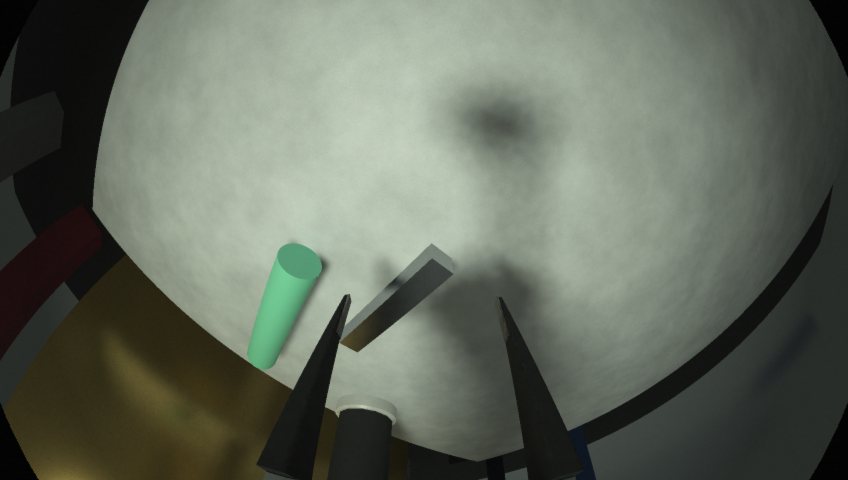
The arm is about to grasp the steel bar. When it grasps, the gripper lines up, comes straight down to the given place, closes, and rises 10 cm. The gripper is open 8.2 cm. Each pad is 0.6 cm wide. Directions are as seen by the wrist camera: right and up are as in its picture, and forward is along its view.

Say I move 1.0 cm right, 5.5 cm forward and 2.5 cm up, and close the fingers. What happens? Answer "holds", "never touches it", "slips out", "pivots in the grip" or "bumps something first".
slips out

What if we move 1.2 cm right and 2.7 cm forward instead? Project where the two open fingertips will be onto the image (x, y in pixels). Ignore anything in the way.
[379, 290] and [503, 291]

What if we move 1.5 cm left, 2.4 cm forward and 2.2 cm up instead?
[337, 255] and [464, 258]

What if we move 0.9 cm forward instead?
[354, 294] and [491, 296]

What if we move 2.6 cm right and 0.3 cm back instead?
[395, 299] and [539, 299]

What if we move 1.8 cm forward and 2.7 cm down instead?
[359, 332] and [486, 334]

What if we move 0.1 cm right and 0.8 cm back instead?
[349, 300] and [500, 302]

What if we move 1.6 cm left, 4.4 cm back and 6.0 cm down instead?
[307, 427] and [474, 437]
